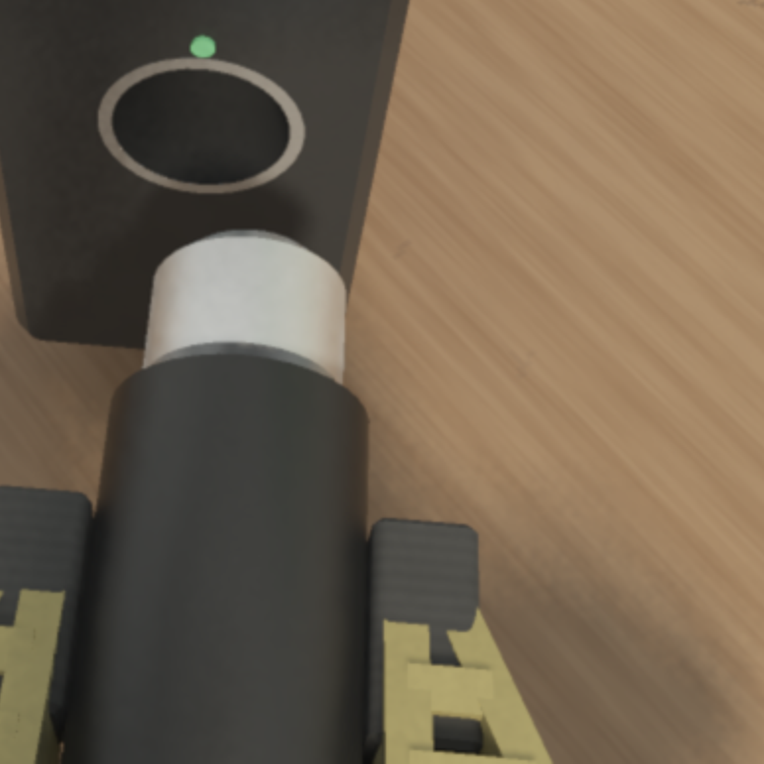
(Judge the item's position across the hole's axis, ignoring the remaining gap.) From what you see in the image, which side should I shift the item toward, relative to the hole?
The left
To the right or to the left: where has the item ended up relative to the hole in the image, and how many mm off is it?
To the right, 5.4 mm
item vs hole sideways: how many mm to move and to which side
5.4 mm, left
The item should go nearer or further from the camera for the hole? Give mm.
Further, 2.4 mm.
